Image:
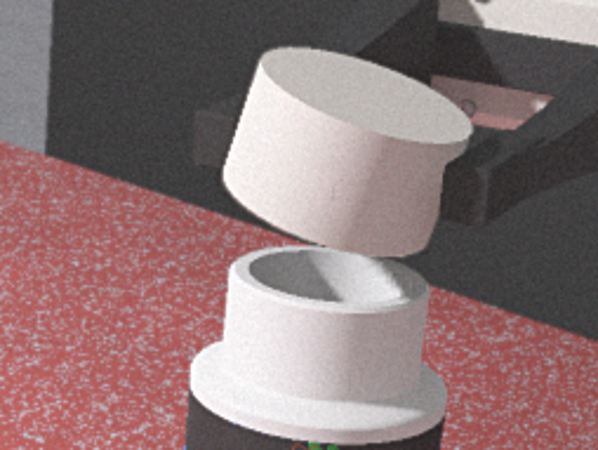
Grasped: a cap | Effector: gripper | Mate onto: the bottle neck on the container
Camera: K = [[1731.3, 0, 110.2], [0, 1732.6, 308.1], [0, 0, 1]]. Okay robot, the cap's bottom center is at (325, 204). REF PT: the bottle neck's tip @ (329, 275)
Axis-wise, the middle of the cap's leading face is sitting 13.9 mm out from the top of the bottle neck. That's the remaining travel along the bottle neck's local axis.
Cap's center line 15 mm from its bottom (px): (349, 140)
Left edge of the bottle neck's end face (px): (234, 265)
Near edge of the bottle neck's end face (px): (326, 306)
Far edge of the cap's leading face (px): (331, 169)
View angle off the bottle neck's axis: 72 degrees
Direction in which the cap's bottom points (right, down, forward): [-0.27, 0.86, 0.44]
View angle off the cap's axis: 69 degrees
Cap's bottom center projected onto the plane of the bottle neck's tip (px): (318, 268)
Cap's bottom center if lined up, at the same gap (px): (336, 211)
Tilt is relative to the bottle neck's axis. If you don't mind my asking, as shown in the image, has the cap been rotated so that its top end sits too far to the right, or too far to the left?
Its top end sits 13° too far to the right.
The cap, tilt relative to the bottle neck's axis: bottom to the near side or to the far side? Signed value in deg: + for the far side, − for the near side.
+6
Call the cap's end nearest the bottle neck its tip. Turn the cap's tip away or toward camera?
toward
